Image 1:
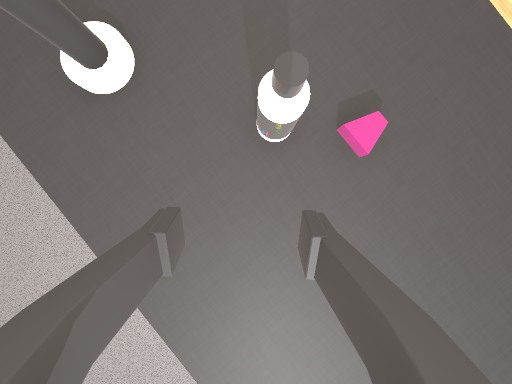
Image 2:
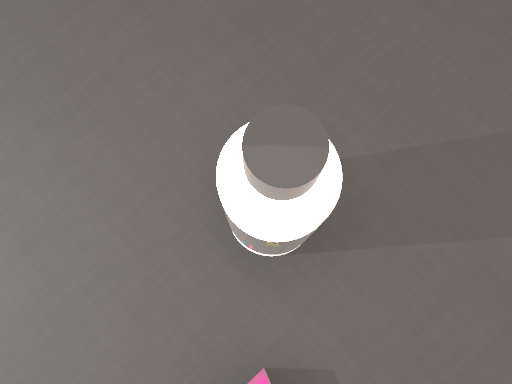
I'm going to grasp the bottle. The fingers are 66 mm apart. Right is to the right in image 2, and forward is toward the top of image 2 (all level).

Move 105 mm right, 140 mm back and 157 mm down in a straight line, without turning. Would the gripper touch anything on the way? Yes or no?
No
